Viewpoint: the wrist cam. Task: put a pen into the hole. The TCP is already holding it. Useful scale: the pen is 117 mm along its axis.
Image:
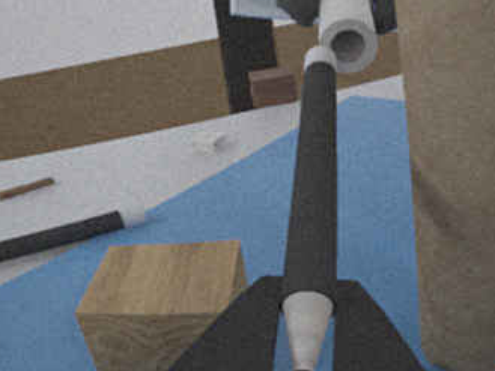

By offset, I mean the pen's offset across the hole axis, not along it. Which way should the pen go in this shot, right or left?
It should go right.
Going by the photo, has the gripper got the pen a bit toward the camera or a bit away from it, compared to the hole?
A bit away from the camera, 3.8 mm.
